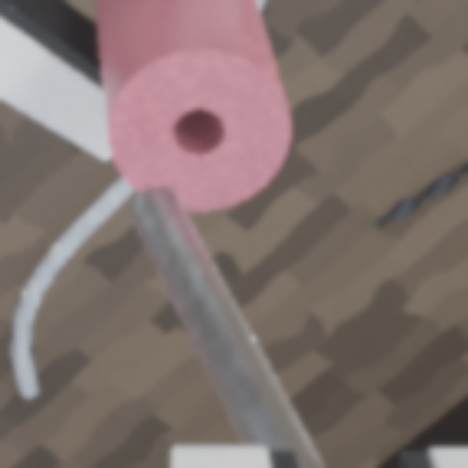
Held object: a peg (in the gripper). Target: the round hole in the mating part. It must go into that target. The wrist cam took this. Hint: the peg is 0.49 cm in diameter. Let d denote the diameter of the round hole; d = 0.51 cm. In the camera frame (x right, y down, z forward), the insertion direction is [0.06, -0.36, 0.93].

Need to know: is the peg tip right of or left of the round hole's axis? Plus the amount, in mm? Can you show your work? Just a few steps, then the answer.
Leading end at [153, 205], round hole at [199, 131]
Gap along the axis ≈ 7.3 mm
Pushed straight in, it lands at [148, 167]
Its miss has a component of 55.8 px left
Scale that way ≈ 10.24 px/mm
Offset = 55.8 / 10.24 = 5.4 mm
So: 5.4 mm left
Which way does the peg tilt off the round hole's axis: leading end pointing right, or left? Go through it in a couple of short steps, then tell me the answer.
Leading end at [153, 205]
30 mm back along its center line: [251, 396]
If it were straight, that would be at [178, 395]
The difference has a component of 72.1 px right
At about 12.5 px/mm, that's 72.1 / 12.5 = 5.8 mm
Its tail end leans asin(5.8 / 30) = 11° that way, so its leading end points left
So: Left
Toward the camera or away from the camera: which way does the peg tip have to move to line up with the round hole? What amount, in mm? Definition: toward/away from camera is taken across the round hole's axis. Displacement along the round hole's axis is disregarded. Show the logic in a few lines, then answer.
Leading end at [153, 205], round hole at [199, 131]
Gap along the axis ≈ 7.3 mm
Pushed straight in, it lands at [148, 167]
Its miss has a component of 28.4 px away from the camera
Scale that way ≈ 8.99 px/mm
Offset = 28.4 / 8.99 = 3.2 mm
So: 3.2 mm toward
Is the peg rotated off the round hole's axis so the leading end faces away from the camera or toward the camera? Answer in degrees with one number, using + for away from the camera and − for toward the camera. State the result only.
-3
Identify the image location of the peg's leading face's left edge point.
[134, 209]
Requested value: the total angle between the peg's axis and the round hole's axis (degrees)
11
